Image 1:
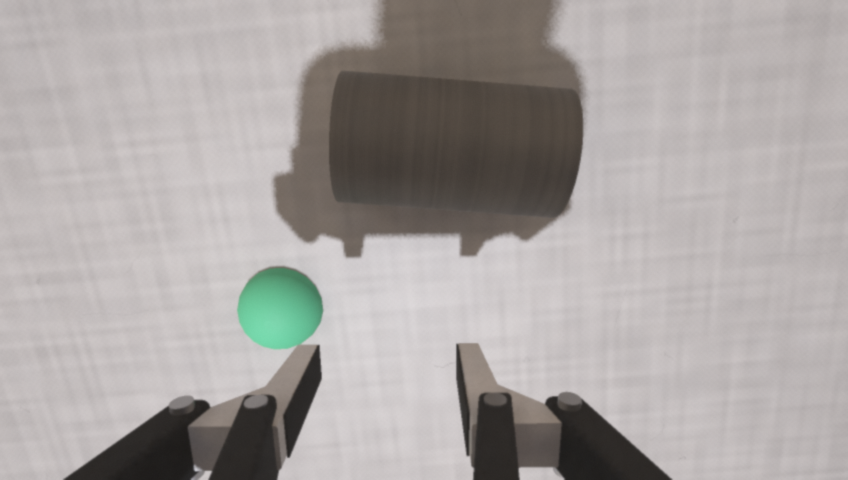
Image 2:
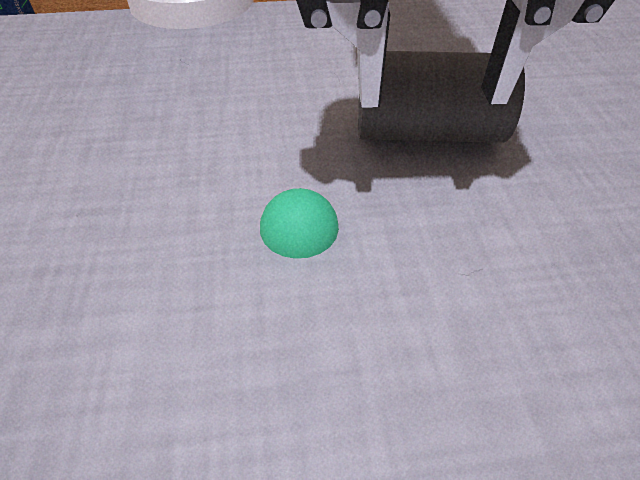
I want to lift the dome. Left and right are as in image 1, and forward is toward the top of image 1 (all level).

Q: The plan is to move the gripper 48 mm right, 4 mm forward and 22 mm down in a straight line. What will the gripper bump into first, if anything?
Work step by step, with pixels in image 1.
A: Path of the gripper's tip: (388, 361) to (542, 313)
Height above the table: 56 mm to 34 mm
Nothing is in the way.
Answer: Nothing
